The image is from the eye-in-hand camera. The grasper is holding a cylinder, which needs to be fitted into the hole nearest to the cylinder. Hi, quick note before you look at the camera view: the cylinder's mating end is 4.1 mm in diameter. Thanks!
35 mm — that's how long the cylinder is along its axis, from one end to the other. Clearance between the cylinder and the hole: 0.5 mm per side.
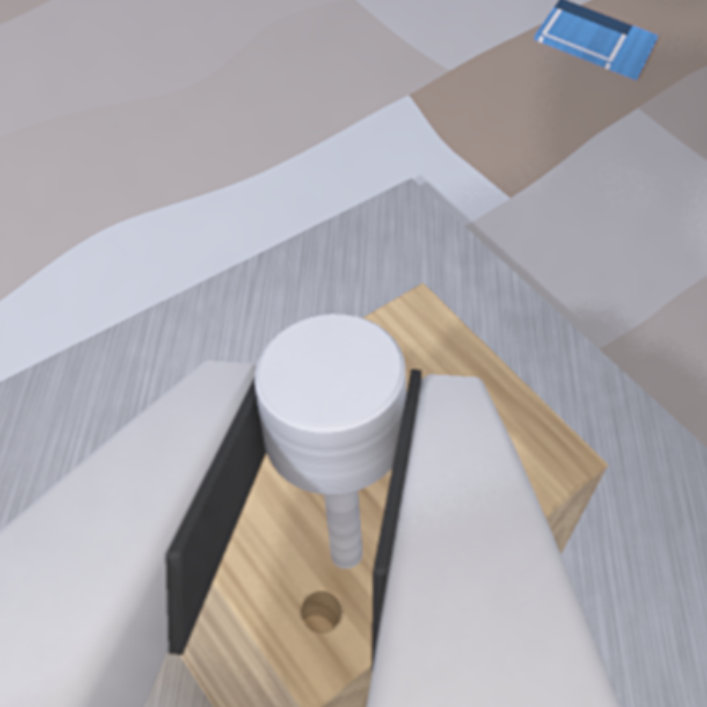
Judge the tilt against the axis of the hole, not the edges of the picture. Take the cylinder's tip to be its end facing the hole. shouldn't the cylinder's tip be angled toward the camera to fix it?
no

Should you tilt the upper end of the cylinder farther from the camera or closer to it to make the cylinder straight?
closer

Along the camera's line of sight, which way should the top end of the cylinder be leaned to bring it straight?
Toward the camera

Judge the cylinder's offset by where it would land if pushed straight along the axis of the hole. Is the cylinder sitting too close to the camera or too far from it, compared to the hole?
Too far

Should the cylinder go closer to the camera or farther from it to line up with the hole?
Closer

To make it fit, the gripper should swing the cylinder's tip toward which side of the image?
Left

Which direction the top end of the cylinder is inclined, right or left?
It is inclined to the left.

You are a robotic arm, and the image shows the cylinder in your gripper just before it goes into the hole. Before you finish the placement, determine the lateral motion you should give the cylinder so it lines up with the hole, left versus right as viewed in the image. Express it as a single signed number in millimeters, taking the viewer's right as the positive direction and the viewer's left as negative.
-1.2 mm

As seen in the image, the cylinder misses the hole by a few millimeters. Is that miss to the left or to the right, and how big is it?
To the right, 1.2 mm

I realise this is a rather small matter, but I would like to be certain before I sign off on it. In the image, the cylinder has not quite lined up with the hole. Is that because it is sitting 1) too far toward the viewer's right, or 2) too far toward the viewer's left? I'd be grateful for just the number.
1
